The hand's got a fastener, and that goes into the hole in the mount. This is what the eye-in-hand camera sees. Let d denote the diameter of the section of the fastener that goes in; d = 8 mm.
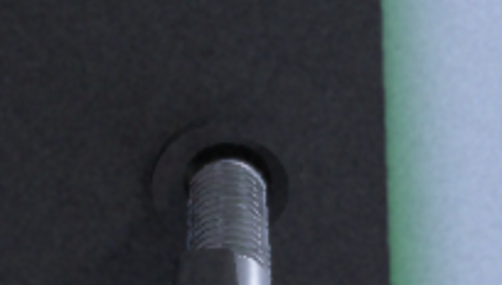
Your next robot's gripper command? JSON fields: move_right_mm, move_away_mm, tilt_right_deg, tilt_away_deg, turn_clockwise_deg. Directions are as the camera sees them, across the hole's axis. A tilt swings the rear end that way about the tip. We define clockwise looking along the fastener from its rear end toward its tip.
{"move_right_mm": 0.0, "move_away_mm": 0.0, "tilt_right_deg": 0, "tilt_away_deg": 0, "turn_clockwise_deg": 0}
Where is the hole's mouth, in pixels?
(227, 190)
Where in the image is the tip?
(227, 191)
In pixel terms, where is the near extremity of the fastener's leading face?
(226, 158)
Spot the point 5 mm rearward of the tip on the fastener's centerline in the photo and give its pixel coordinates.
(227, 219)
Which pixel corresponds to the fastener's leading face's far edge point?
(227, 223)
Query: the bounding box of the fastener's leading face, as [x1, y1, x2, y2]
[189, 158, 264, 223]
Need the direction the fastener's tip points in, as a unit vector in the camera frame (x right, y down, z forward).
[-0.02, -0.68, 0.74]
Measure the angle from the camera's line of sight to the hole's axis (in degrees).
32°
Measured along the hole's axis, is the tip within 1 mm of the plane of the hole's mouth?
yes
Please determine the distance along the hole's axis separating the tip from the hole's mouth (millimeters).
0.2 mm
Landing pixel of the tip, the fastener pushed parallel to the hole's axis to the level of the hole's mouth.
(227, 191)
